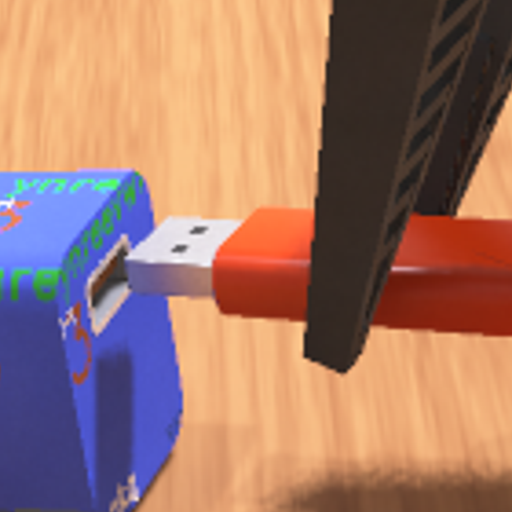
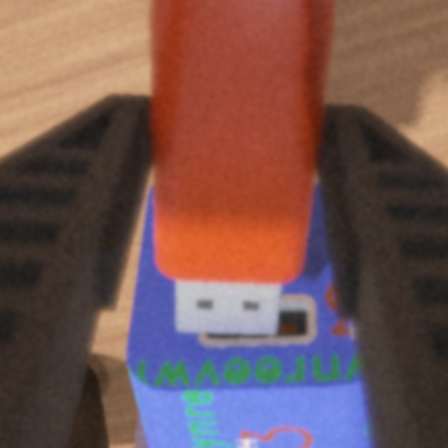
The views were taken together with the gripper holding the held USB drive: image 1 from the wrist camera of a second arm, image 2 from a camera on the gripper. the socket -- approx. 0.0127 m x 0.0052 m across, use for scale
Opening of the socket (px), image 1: (110, 284)
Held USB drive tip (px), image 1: (147, 254)
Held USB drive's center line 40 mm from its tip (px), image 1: (469, 275)
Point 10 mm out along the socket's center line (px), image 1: (190, 284)
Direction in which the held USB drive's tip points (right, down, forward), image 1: [-0.88, -0.08, 0.47]
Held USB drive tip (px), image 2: (227, 318)
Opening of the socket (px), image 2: (257, 320)
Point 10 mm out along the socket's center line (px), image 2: (252, 270)
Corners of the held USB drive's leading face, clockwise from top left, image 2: (179, 301), (276, 304), (276, 335), (176, 332)
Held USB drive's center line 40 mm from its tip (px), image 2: (240, 64)
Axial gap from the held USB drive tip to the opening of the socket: 4 mm
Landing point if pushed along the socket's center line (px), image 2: (229, 336)
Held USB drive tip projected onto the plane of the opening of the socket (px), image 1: (117, 254)
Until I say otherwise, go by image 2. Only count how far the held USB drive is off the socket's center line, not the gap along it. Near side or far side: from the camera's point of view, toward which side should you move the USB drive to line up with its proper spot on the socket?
Far side
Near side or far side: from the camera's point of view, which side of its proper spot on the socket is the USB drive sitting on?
Near side
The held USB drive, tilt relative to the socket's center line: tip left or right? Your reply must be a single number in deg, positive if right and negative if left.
-6
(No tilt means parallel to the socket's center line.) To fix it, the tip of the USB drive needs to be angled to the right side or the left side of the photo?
It needs to be angled to the right side.
